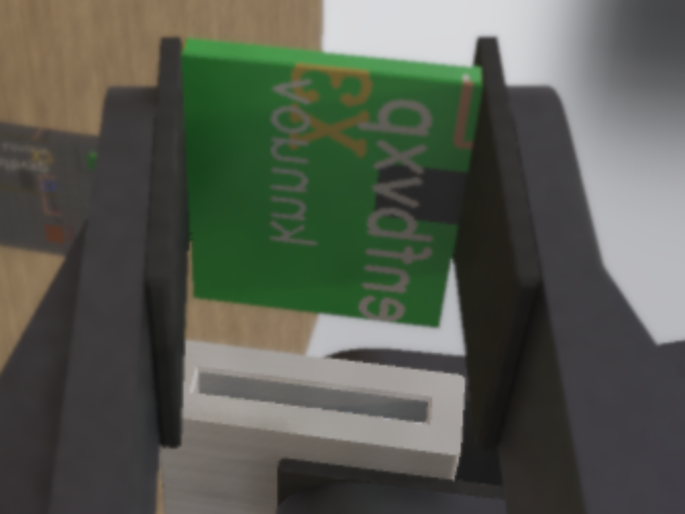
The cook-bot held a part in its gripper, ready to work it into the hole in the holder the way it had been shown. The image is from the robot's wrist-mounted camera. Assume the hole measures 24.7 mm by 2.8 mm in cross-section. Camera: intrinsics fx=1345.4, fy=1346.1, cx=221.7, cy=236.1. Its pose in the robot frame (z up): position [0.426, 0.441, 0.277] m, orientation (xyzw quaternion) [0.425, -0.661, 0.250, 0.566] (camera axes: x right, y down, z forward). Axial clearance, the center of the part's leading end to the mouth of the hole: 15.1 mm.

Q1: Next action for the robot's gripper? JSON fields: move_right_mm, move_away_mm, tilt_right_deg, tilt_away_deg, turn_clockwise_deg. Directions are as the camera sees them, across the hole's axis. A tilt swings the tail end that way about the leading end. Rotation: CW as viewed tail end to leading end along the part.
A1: {"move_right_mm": 0.0, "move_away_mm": 0.1, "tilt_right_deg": 0, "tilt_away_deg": 1, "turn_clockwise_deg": 0}
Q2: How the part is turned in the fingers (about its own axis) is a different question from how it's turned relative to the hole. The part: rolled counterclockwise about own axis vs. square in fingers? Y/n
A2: No
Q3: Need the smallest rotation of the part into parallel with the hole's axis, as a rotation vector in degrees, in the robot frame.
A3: [0, 0, -1]
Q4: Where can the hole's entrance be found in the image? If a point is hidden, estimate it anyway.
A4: (310,394)
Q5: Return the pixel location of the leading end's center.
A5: (316,306)
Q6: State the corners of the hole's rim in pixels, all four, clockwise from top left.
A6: (198,369), (428,399), (426,421), (193,390)
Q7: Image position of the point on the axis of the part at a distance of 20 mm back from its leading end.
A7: (324,164)
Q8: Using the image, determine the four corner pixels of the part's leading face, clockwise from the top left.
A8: (196,283), (440,313), (439,330), (193,299)
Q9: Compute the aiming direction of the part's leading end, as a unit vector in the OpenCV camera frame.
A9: [0.02, 0.65, 0.76]
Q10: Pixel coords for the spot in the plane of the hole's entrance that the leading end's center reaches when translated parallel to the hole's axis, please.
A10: (310,395)
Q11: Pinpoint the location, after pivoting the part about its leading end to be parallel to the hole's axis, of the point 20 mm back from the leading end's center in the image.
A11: (325,162)
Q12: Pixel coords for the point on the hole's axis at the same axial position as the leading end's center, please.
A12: (316,305)
